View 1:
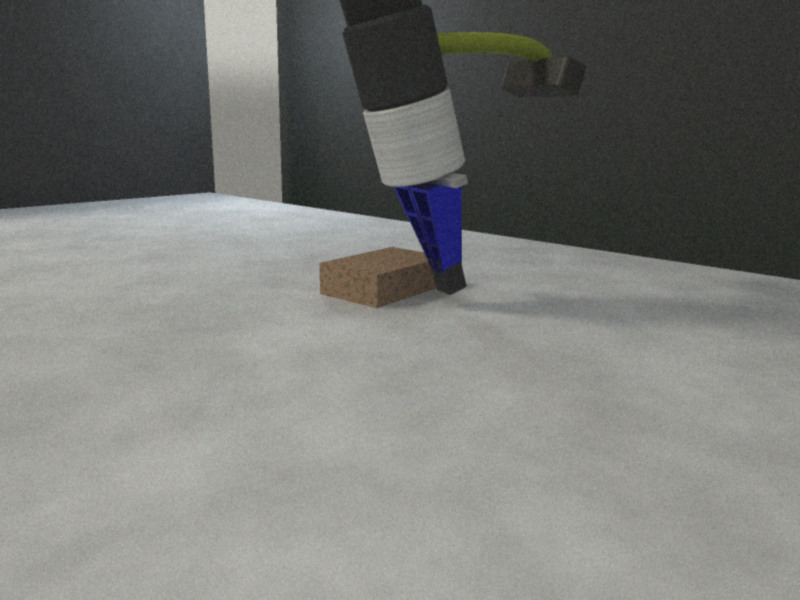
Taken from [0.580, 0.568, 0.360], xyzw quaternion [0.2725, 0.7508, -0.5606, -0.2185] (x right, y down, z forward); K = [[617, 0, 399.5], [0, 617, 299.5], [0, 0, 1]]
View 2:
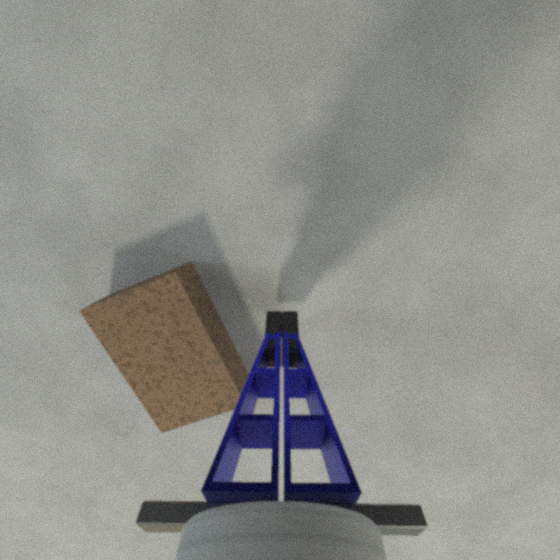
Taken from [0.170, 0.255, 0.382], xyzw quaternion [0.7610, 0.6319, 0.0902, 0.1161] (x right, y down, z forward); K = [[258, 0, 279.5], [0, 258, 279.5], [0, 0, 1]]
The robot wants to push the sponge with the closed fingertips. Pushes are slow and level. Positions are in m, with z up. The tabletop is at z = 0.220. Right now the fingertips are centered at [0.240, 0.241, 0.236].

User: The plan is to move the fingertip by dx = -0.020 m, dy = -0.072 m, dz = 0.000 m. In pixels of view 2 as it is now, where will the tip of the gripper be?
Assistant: [161, 311]

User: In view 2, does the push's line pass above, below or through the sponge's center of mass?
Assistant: Above it

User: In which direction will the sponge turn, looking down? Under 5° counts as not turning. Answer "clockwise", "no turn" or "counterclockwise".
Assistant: counterclockwise
